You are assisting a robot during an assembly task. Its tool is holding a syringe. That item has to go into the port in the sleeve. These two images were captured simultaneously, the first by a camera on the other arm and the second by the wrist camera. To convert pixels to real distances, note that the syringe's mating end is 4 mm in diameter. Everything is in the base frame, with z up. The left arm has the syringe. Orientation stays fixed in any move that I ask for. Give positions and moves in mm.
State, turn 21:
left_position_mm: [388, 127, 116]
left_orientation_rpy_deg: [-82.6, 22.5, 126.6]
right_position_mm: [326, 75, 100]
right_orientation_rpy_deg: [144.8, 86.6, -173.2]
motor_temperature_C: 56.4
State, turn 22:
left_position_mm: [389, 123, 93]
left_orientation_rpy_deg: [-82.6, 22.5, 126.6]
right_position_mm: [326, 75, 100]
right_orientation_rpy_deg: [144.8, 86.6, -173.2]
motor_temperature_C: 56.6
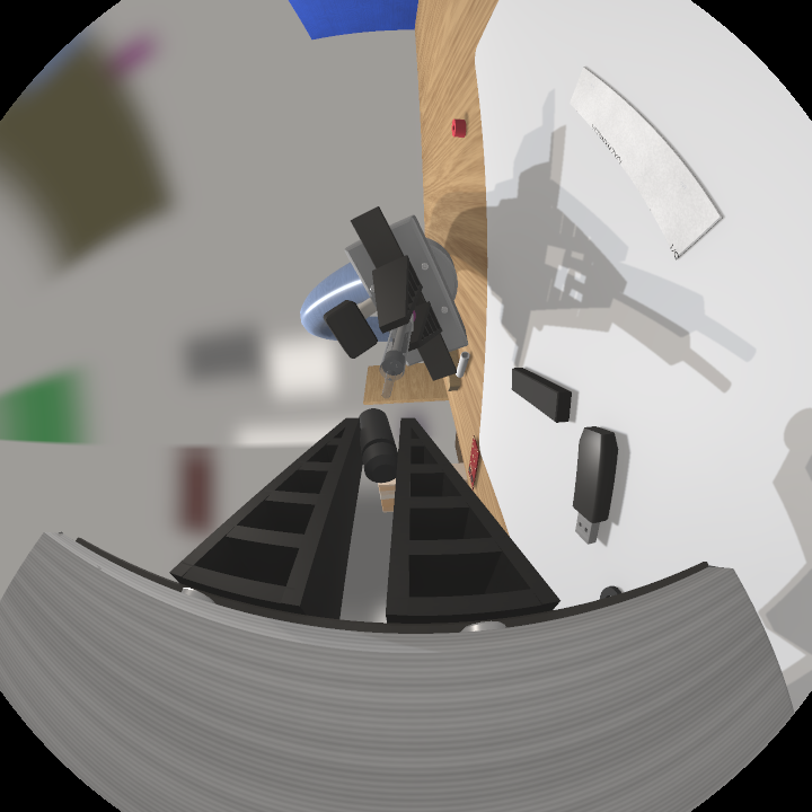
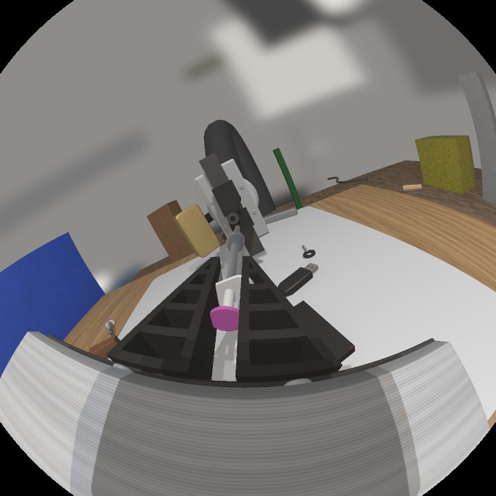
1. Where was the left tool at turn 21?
[388, 127, 116]

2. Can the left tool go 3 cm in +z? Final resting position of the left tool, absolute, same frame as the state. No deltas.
[389, 123, 123]
